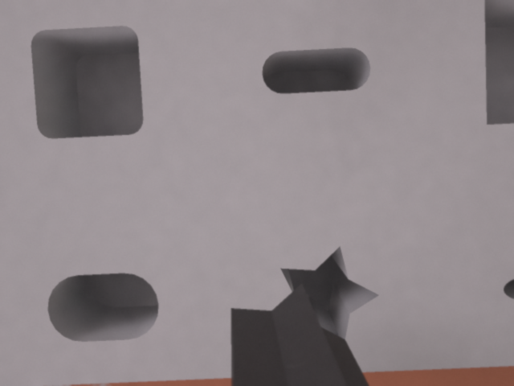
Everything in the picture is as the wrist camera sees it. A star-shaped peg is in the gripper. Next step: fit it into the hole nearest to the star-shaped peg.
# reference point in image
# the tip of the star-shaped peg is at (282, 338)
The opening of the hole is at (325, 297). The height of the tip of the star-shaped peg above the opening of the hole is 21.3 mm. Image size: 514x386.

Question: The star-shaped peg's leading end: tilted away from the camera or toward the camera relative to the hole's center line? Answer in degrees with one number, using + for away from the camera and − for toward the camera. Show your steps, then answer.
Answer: If it were straight, the star-shaped peg would be seen about 19° from end-on
It's seen about 24° from end-on
Its tail end leans 24 - 19 = 5° away from the camera, so its leading end points toward the camera
So: -5

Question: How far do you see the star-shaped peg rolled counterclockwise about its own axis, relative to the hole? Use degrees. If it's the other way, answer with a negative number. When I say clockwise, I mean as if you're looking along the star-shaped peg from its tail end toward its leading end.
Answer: -2

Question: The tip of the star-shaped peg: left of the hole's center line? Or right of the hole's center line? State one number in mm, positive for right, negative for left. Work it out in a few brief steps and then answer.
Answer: Leading end at (282, 338), hole at (325, 297)
Gap along the axis ≈ 21.3 mm
Pushed straight in, it lands at (278, 305)
Its miss has a component of 47.4 px left
Scale that way ≈ 4.8 px/mm
Offset = 47.4 / 4.8 = 9.9 mm
So: -9.9
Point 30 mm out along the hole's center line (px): (348, 347)
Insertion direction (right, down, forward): [0.01, -0.07, 1.00]
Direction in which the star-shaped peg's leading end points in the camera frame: [-0.05, -0.15, 0.99]
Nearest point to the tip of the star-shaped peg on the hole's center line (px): (340, 329)
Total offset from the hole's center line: 9.9 mm
